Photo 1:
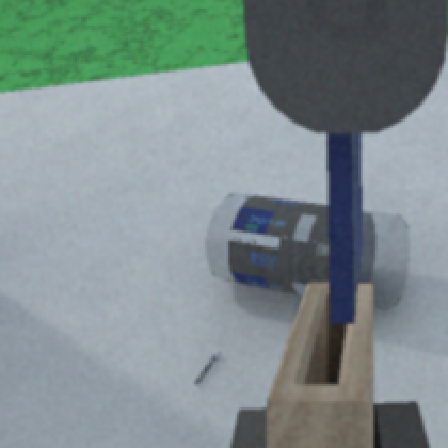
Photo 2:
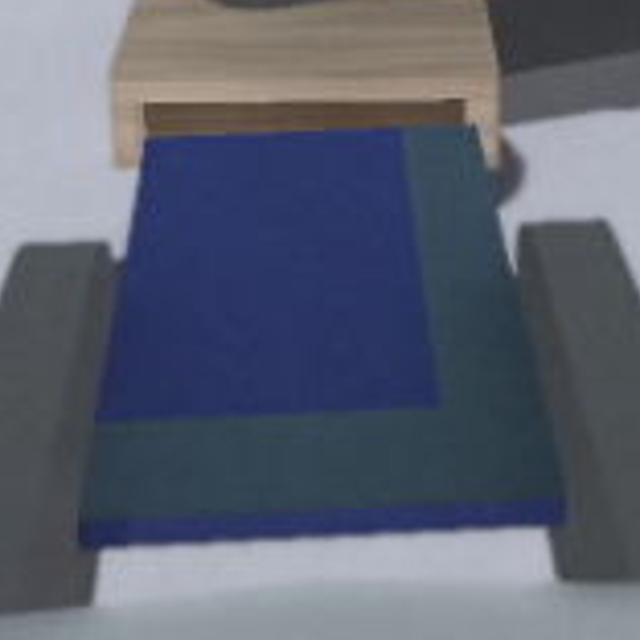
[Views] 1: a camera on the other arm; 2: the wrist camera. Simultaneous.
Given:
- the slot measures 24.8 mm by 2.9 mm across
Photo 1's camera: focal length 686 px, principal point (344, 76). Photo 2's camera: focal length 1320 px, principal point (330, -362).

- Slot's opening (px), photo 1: (331, 326)
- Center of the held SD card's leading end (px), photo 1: (349, 275)
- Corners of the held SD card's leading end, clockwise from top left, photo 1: (344, 240), (362, 240), (355, 325), (329, 325)
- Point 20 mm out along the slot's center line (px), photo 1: (329, 128)
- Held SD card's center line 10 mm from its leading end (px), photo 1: (347, 176)
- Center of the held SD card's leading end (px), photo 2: (311, 142)
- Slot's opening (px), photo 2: (303, 123)
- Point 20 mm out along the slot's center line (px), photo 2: (291, 306)
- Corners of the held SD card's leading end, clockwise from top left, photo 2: (145, 136), (476, 122), (476, 148), (146, 161)
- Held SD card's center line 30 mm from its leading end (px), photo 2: (322, 490)
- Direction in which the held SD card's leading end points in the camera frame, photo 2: [-0.03, -0.21, 0.98]
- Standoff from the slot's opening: 5.4 mm
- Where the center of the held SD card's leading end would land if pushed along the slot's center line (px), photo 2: (314, 101)
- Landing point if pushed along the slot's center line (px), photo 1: (349, 330)

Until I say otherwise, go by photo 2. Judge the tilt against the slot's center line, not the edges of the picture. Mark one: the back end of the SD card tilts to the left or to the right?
right

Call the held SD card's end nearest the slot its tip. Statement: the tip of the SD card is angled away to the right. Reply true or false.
false

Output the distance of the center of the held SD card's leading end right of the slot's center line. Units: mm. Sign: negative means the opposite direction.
+0.7

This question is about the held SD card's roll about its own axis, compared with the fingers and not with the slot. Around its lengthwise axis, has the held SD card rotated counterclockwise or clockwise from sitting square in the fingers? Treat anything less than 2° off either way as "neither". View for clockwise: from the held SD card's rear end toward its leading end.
neither

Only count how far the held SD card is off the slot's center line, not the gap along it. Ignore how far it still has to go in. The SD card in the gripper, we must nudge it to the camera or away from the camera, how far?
Away from the camera, 1.9 mm.

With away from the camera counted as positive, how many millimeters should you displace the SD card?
1.9 mm

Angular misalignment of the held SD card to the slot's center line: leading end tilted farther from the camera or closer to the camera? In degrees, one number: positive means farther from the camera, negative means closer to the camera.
0

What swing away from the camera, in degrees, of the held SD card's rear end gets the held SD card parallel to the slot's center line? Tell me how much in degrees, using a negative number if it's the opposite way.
0

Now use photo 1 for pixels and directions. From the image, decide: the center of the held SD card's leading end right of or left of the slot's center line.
Right
